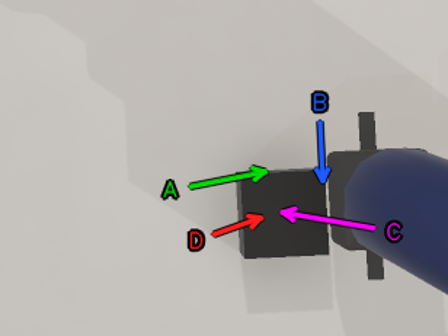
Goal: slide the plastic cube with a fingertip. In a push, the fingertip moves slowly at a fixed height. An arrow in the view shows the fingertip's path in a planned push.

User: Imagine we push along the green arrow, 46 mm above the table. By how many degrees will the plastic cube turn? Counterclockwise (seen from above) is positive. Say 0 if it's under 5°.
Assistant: -25

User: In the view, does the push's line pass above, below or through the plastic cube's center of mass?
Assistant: Above it

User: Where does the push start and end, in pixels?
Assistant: From (191, 186) to (265, 171)
